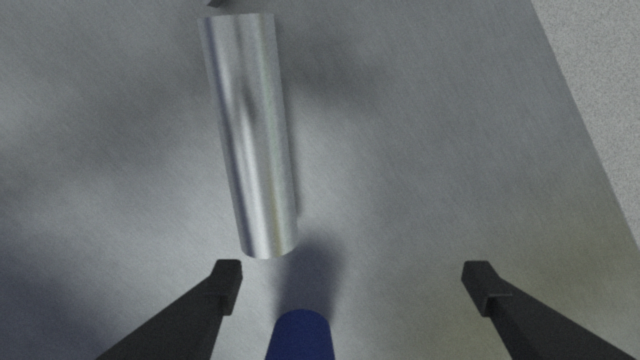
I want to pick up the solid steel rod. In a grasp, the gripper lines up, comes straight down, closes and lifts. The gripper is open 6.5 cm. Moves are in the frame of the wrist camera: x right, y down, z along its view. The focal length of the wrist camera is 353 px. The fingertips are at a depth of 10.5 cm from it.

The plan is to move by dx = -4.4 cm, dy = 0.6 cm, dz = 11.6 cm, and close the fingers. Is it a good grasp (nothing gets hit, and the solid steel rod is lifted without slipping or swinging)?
No.
